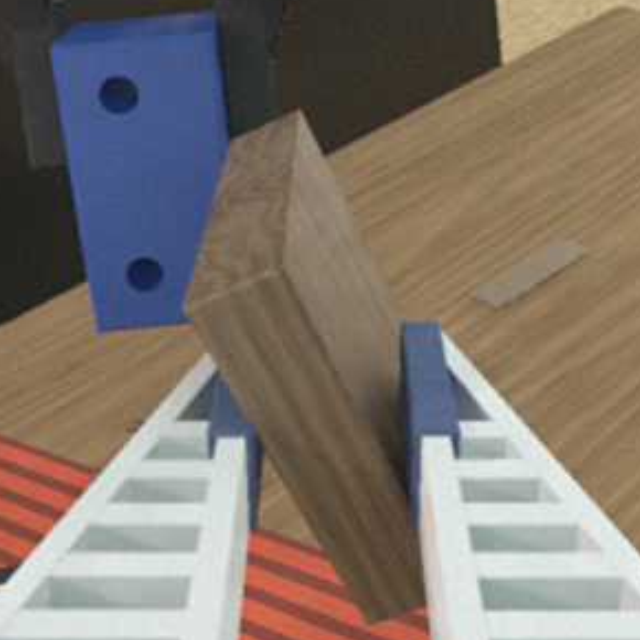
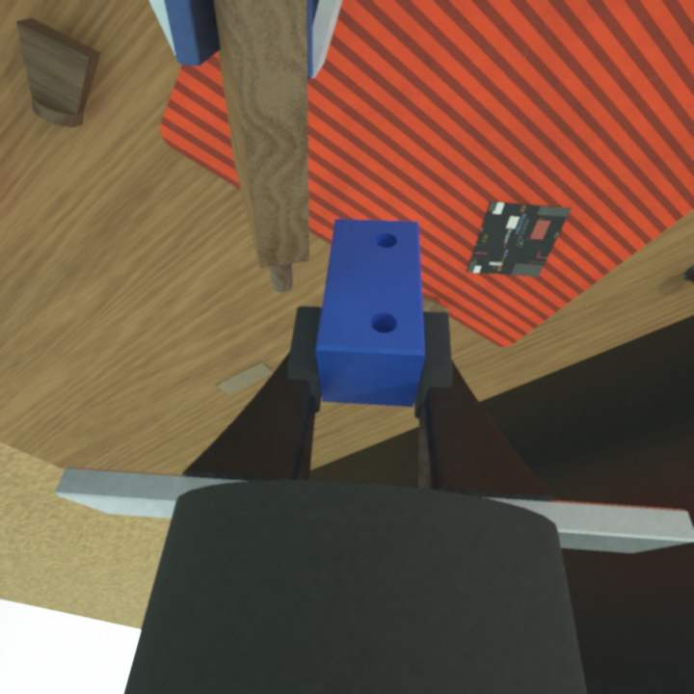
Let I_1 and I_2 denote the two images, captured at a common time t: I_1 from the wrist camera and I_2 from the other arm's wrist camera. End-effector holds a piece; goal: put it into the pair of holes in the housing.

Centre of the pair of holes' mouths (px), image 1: [132, 187]
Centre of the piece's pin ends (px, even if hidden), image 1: [330, 218]
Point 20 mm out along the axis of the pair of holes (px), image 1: [115, 228]
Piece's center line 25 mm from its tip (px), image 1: [329, 286]
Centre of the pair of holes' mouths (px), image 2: [385, 278]
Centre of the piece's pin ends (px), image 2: [271, 250]
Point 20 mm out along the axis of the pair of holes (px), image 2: [390, 214]
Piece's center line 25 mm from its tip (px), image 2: [263, 163]
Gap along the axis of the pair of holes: 0.8 mm
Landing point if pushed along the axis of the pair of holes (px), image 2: [272, 252]
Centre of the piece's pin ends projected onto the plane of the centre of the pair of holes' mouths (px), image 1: [330, 217]
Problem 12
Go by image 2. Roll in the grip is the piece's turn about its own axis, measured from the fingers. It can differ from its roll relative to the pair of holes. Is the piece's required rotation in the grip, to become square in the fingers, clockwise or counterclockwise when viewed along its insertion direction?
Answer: Clockwise
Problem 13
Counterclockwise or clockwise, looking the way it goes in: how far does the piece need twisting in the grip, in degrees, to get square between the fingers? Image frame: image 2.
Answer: clockwise, 25 degrees
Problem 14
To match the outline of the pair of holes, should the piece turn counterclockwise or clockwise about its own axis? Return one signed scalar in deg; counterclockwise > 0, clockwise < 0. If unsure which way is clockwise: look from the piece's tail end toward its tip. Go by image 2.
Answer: -20
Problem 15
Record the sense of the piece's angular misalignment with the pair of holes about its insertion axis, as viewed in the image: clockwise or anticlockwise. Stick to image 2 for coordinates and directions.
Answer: anticlockwise
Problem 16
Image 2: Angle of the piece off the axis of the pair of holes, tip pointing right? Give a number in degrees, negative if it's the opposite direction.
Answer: -5
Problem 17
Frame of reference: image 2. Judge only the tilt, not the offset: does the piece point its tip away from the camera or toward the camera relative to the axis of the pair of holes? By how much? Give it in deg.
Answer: Toward, 3°
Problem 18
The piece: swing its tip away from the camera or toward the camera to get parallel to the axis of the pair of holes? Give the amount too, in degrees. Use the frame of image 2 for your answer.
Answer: Away, 3°
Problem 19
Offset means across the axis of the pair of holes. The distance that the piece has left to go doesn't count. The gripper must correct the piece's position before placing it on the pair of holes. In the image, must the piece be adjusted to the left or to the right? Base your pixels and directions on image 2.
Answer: To the right
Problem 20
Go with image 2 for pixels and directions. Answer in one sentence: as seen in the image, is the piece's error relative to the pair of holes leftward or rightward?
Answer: Its error is leftward.
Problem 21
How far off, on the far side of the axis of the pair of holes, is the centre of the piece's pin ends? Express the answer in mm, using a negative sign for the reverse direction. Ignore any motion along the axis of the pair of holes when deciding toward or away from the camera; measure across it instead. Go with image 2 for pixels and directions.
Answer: 13.2
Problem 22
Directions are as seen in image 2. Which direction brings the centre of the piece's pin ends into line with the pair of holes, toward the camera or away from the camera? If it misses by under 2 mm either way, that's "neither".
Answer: Toward
